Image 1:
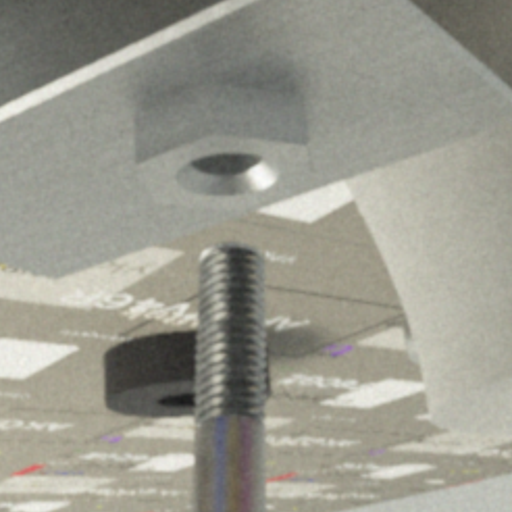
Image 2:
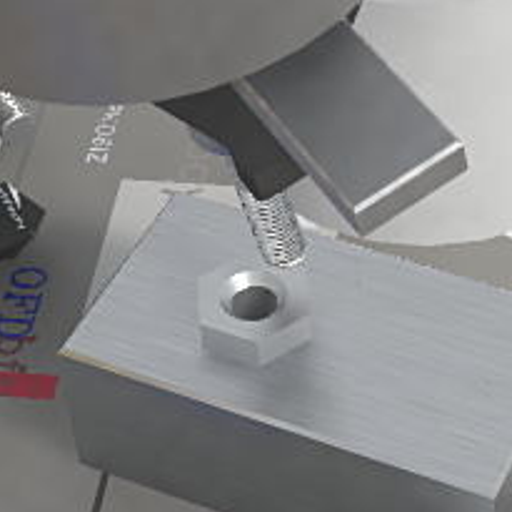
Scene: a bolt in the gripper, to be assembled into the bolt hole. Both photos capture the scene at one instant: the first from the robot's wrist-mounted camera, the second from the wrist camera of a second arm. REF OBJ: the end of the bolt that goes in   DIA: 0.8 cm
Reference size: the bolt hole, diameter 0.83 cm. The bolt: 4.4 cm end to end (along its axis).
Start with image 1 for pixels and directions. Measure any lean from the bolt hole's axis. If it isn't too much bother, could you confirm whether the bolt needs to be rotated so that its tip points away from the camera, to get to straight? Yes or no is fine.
No

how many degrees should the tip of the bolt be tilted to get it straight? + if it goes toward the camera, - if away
+12°

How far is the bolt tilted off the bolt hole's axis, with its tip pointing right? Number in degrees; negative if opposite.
+4

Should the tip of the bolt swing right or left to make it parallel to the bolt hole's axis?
left

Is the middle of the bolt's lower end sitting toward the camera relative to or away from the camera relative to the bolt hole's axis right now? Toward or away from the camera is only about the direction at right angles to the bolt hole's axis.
away

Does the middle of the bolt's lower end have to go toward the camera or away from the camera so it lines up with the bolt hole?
toward

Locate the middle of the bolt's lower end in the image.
[232, 258]

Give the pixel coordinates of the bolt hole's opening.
[227, 175]

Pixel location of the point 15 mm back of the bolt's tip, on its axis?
[230, 372]

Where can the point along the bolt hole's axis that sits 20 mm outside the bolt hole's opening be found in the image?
[239, 343]

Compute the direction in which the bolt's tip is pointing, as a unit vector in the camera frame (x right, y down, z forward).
[-0.01, -0.86, 0.50]

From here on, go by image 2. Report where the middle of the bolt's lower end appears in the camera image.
[284, 250]

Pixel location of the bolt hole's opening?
[253, 295]

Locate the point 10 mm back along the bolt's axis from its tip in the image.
[271, 216]

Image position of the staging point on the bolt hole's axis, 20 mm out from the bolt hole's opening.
[245, 213]

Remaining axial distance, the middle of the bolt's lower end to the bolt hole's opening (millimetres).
7.8 mm

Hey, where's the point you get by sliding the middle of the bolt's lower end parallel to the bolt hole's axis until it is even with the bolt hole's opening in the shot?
[286, 282]

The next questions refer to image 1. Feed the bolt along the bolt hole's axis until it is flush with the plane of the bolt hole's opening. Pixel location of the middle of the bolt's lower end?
[228, 197]
